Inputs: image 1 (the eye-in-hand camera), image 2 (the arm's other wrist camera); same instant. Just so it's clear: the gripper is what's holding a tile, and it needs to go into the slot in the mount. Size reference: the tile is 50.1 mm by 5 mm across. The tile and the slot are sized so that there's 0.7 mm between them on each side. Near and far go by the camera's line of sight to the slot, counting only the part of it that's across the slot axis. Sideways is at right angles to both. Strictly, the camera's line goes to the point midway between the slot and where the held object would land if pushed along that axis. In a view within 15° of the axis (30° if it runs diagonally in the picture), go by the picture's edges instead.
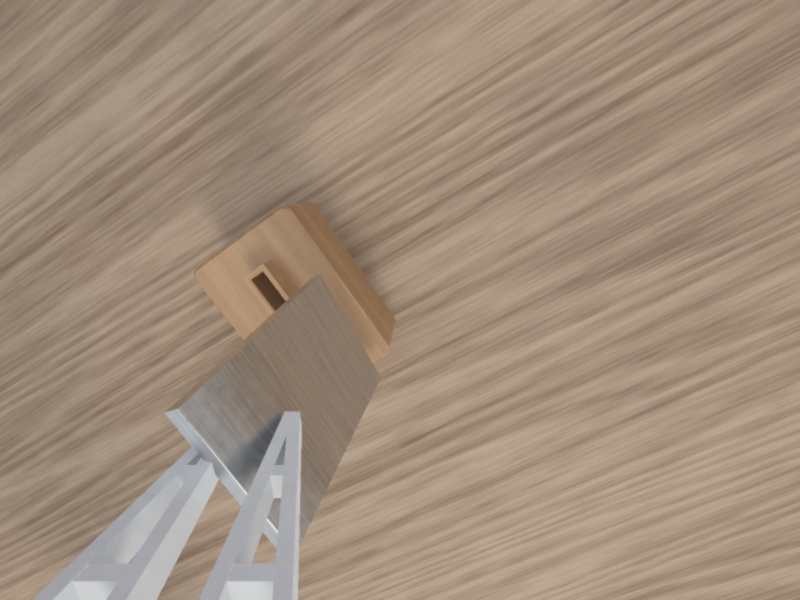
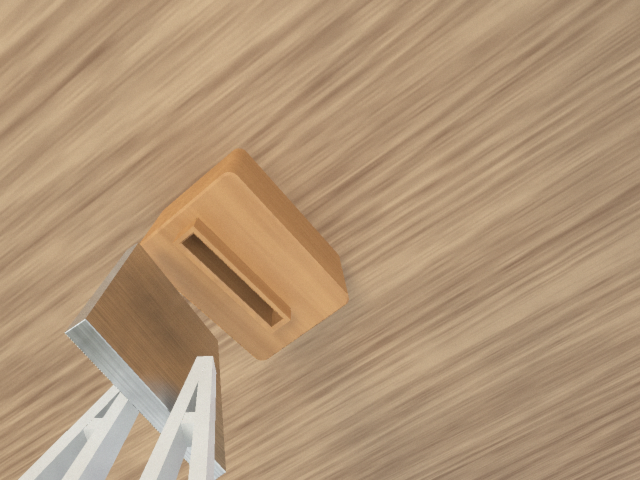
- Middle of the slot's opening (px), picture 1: (294, 326)
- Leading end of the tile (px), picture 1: (347, 329)
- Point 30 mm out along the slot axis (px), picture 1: (268, 355)
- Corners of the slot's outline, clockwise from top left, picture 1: (250, 279), (262, 271), (337, 370), (325, 377)
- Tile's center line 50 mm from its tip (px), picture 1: (285, 416)
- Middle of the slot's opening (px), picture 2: (234, 283)
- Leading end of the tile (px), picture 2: (174, 297)
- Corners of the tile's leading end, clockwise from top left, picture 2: (126, 249), (138, 242), (217, 340), (207, 347)
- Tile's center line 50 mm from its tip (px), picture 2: (162, 356)
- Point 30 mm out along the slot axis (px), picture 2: (224, 329)
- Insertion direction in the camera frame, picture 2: [-0.07, -0.43, 0.90]
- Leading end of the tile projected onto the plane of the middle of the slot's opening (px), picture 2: (177, 290)
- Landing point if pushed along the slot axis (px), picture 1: (349, 326)

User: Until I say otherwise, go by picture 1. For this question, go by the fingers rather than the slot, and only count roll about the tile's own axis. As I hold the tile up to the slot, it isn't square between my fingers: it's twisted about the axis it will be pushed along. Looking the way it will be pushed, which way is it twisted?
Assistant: Counterclockwise

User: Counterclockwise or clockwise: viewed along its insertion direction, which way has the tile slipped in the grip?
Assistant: It has slipped counterclockwise in the grip.

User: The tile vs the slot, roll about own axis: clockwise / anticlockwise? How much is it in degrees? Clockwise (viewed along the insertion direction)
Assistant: Clockwise, 8 degrees

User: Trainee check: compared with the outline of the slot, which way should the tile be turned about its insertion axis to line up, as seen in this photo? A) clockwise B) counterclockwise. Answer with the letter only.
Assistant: B

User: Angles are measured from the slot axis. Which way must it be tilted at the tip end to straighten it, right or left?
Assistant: left

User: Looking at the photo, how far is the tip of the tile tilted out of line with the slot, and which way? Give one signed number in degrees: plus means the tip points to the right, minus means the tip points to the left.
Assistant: 12°

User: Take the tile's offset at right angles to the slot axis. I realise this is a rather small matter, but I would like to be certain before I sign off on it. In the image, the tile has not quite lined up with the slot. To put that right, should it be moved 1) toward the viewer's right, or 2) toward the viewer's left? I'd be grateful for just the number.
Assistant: 2

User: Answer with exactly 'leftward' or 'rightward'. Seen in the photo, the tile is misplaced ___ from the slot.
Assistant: rightward

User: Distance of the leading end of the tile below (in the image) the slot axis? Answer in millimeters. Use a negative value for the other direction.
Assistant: -1

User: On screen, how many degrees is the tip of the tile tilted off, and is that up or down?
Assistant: 12°, up

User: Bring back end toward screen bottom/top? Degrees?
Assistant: Toward screen top, 12°

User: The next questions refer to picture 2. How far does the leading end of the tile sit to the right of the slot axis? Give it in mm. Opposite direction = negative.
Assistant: -20

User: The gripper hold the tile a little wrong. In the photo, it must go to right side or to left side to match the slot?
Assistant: Right side
